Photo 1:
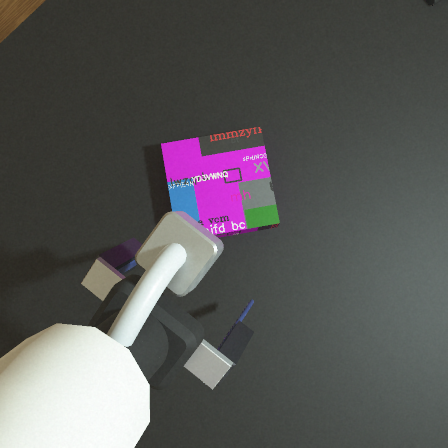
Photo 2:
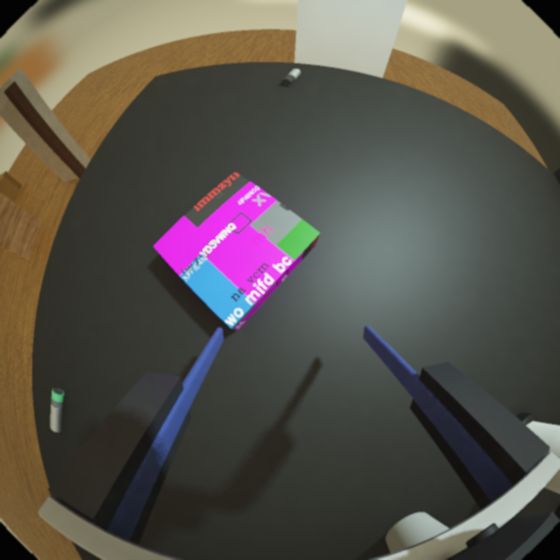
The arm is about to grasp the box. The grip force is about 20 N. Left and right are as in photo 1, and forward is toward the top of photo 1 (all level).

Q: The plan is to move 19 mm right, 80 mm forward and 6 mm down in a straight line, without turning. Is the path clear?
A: Yes
